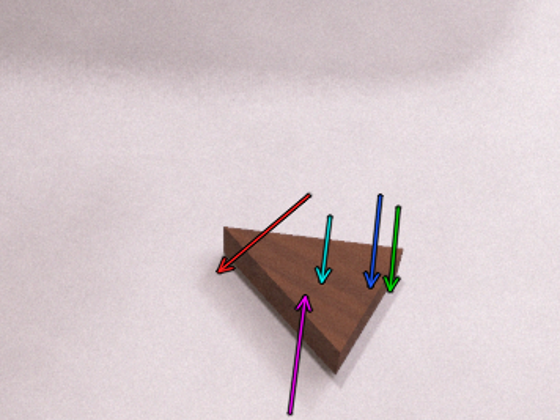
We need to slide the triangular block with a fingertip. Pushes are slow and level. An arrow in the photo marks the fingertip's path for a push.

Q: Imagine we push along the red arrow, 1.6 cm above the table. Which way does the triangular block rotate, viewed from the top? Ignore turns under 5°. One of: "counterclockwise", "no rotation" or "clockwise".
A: counterclockwise
